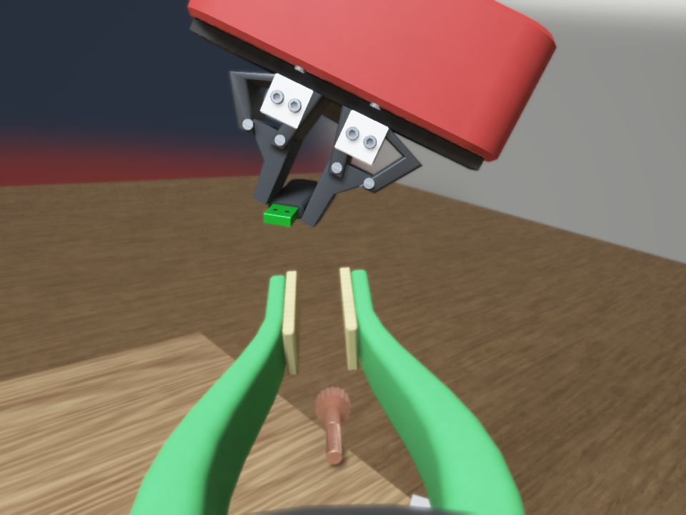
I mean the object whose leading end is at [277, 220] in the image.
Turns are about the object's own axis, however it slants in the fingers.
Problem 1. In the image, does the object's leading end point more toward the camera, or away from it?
toward
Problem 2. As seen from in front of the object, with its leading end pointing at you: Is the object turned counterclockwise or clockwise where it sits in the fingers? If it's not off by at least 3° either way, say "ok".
counterclockwise
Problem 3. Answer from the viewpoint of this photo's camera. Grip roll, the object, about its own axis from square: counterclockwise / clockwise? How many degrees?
19° counterclockwise
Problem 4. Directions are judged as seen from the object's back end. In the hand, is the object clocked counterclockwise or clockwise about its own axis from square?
clockwise
